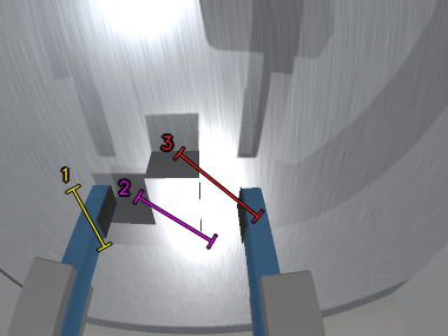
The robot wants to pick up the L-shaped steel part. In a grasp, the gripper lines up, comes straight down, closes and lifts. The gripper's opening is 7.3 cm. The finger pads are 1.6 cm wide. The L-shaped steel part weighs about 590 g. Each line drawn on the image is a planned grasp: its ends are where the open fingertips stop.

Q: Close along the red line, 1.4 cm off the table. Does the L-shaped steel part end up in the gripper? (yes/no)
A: no
